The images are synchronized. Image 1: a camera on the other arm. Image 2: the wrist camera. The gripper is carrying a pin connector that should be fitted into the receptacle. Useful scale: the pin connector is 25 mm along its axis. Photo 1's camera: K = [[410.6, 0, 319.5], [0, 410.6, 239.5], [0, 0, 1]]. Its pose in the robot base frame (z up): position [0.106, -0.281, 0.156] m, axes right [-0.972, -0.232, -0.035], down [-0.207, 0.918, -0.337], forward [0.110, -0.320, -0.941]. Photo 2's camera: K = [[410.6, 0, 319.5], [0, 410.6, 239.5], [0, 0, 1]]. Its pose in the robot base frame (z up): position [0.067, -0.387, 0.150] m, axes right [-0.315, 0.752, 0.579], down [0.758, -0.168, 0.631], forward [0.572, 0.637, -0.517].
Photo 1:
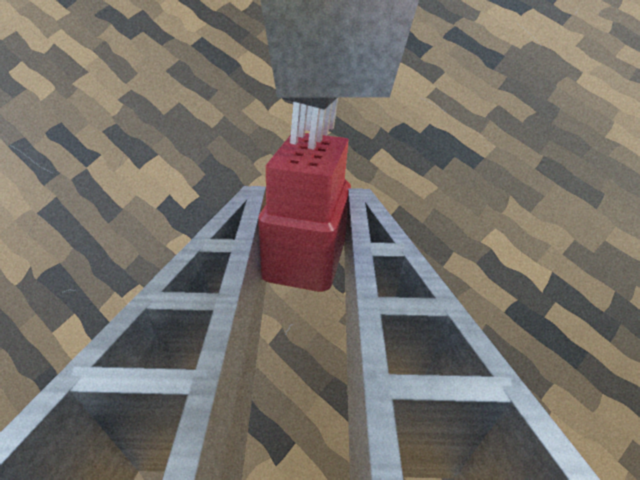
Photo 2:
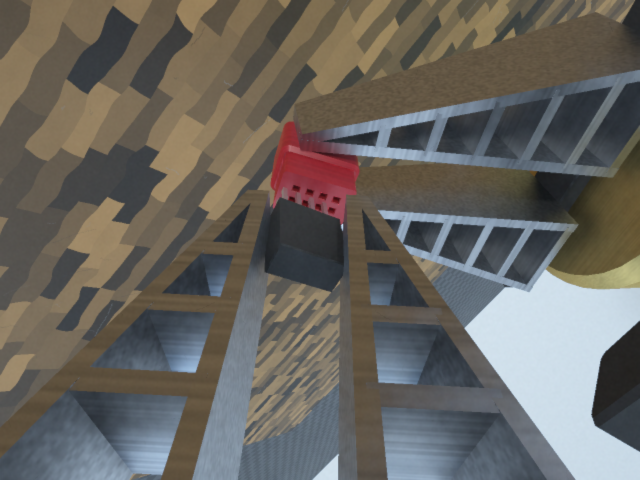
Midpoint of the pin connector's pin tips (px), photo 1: (313, 135)
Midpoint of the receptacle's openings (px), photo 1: (310, 151)
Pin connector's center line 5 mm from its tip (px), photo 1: (316, 109)
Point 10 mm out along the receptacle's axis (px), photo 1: (312, 97)
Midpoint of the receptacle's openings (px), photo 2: (314, 200)
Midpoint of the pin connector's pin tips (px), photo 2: (301, 202)
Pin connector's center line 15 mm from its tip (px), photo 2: (304, 238)
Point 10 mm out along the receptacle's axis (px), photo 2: (313, 225)
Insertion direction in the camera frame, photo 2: [0.00, -0.65, 0.76]
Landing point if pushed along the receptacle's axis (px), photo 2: (301, 197)
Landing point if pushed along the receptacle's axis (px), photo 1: (312, 145)

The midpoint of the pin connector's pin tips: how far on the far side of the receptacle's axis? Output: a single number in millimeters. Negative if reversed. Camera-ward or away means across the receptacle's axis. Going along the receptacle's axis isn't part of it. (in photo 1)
3.2

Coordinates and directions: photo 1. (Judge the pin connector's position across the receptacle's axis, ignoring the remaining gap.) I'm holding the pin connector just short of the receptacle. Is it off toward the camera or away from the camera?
It's off away from the camera.

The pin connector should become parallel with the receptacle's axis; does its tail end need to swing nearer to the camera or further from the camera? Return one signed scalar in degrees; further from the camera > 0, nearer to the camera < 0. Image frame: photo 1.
4

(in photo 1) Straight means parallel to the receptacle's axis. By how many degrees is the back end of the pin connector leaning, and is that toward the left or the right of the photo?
4°, toward the right.

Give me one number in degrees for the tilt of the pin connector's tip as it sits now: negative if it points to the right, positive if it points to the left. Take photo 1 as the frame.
+4°

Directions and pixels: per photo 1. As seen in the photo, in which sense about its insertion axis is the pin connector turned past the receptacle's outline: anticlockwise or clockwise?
clockwise

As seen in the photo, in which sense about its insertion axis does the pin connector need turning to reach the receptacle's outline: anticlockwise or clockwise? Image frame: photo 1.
anticlockwise

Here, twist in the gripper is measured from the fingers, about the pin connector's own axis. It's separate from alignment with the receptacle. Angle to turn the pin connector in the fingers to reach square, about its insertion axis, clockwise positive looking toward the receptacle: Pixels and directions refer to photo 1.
-24°

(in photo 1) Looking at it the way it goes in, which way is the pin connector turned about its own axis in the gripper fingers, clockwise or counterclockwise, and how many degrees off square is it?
24° clockwise
